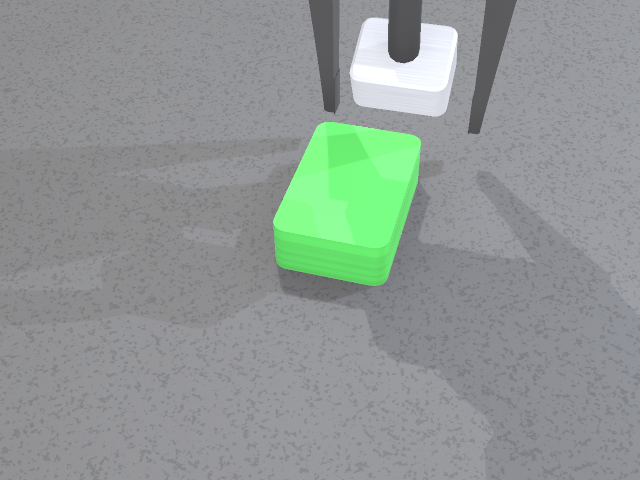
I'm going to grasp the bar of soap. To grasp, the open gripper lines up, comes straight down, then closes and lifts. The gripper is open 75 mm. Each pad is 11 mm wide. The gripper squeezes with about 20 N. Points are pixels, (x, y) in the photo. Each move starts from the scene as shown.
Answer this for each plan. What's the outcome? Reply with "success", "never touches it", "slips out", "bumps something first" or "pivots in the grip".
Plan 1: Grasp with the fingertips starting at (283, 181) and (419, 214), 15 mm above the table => success
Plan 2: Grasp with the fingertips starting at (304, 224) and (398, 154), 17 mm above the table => bumps something first
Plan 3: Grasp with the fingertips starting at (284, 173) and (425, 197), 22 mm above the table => success
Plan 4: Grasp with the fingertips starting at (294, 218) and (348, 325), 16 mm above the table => bumps something first
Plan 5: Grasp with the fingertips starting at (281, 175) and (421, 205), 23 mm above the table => success
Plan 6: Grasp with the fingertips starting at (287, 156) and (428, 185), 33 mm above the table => never touches it
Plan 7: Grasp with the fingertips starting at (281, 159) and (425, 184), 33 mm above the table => never touches it
